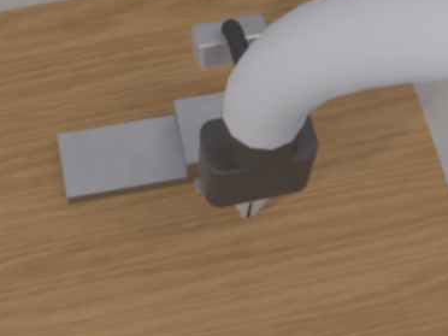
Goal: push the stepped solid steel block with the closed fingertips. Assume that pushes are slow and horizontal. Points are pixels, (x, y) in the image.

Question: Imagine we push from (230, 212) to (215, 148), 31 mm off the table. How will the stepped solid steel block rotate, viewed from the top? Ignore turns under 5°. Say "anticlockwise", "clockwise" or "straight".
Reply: anticlockwise
